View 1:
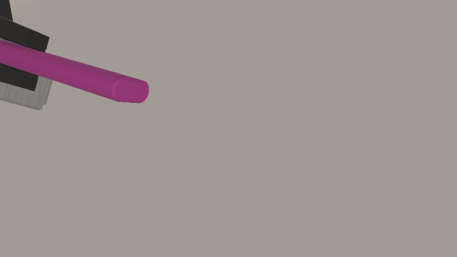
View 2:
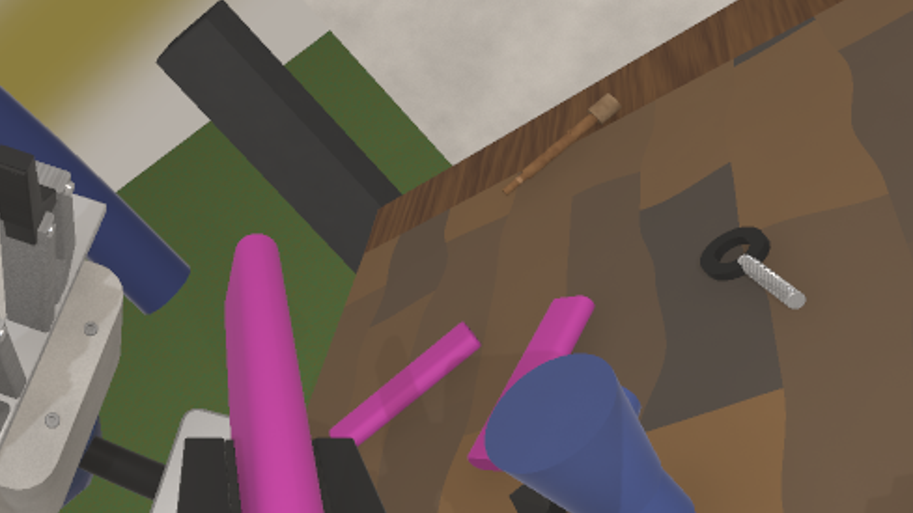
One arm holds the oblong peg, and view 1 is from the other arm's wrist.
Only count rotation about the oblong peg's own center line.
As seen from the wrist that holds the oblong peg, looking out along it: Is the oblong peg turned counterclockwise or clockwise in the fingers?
clockwise

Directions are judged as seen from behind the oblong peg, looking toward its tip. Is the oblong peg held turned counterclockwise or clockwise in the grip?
clockwise

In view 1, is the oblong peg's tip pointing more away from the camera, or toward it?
toward

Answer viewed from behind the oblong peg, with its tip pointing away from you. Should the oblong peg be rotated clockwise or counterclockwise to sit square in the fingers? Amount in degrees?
counterclockwise, 9°
